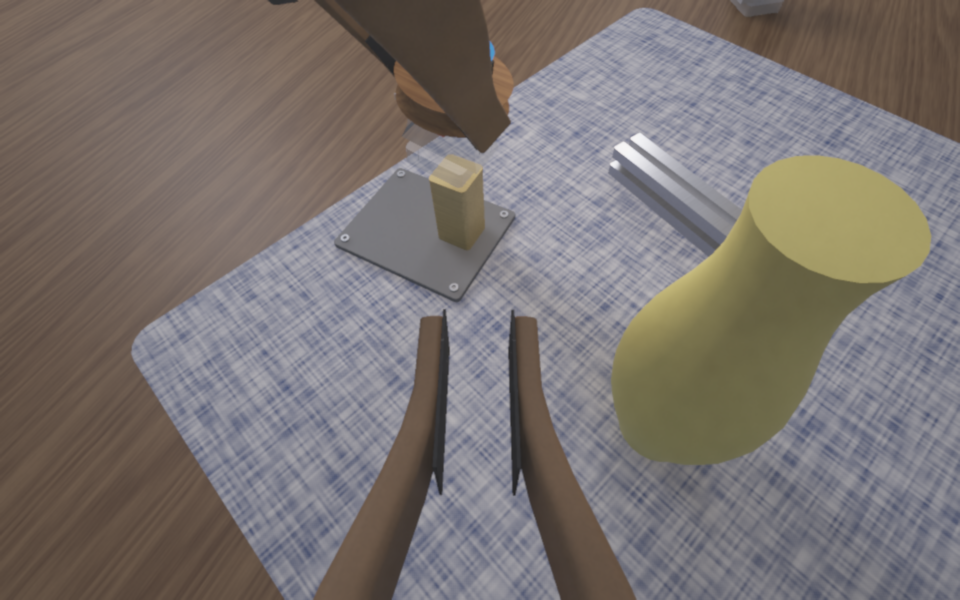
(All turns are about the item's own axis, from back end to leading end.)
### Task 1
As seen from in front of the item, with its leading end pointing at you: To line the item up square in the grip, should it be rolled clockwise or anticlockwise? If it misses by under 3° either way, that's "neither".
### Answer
anticlockwise
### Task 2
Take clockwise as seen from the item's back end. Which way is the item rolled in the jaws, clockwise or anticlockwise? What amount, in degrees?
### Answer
20° anticlockwise
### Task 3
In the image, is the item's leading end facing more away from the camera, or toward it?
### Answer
away
